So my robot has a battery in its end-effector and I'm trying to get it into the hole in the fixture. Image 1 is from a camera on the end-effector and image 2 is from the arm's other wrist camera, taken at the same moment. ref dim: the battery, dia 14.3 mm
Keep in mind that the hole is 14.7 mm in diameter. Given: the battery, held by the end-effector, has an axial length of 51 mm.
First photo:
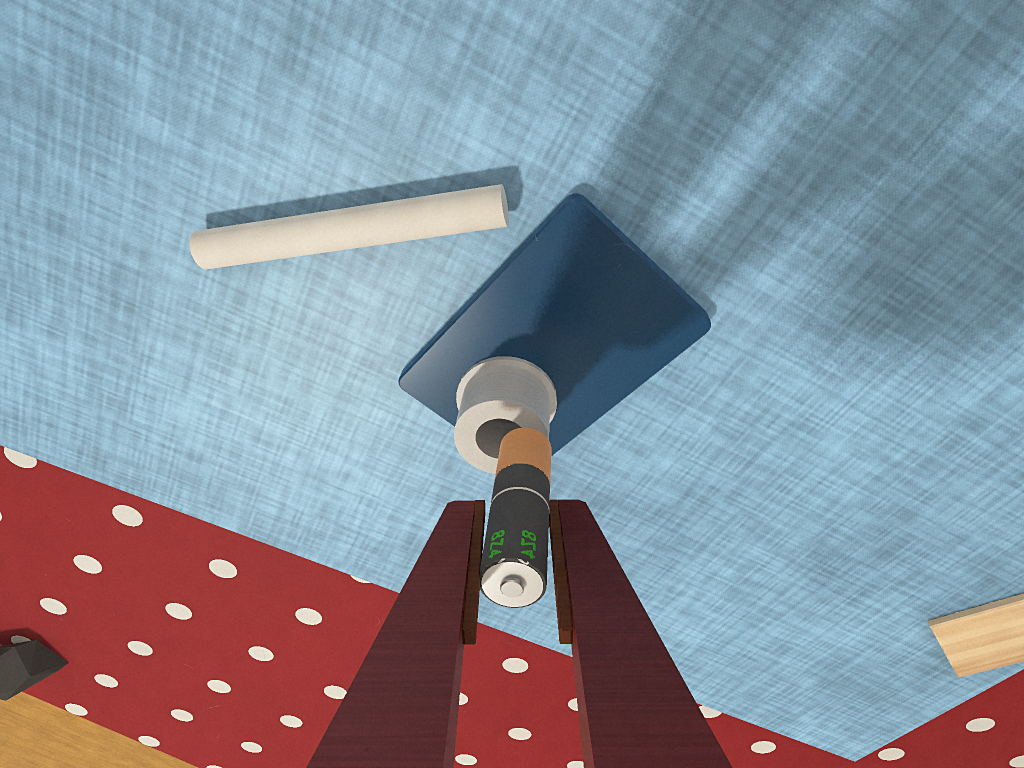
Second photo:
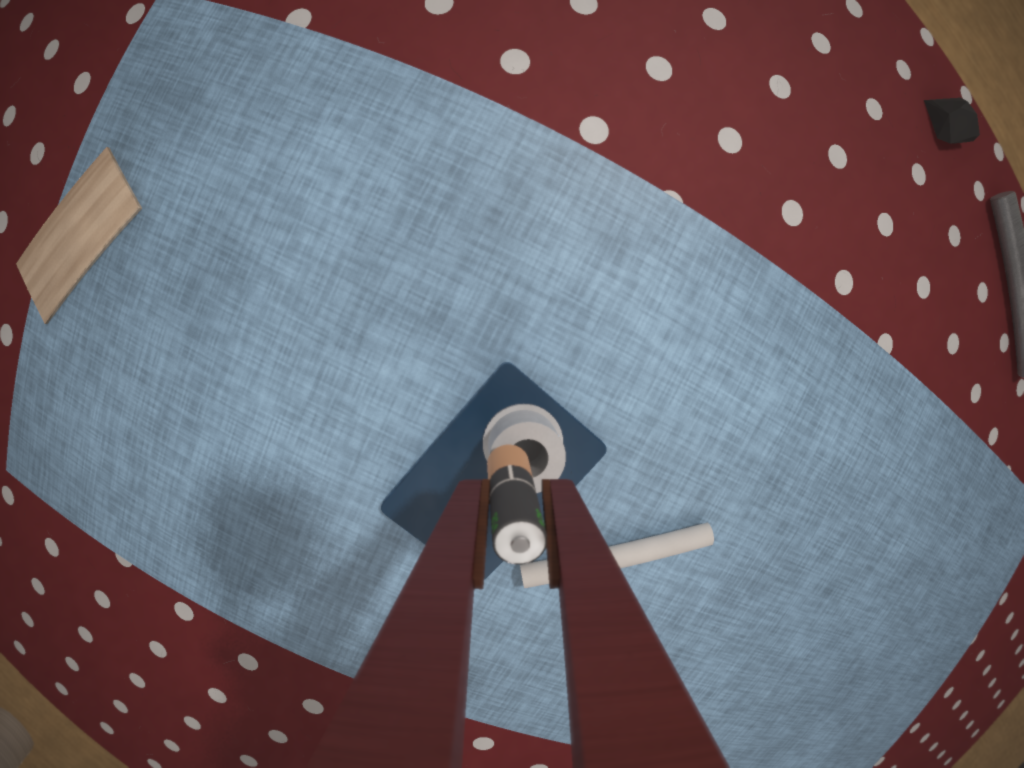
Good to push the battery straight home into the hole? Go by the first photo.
No. Tilt the battery's tail end 5° farther from the camera, pivoting on its leading end. Shift the battery 7.2 mm left and 0.7 mm farther from the camera. Then slide it straight in.
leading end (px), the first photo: (525, 448)
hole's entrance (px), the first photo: (501, 439)
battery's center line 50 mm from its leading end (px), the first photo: (512, 585)
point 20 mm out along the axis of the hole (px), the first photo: (494, 488)
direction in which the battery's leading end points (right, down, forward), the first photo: [0.08, -0.48, 0.88]
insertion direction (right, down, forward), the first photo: [0.07, -0.56, 0.83]
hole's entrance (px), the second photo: (527, 459)
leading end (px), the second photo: (507, 463)
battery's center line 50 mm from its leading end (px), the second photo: (520, 543)
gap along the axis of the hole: 3.6 mm
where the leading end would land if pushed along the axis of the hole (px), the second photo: (507, 459)
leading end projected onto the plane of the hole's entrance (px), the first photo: (526, 440)
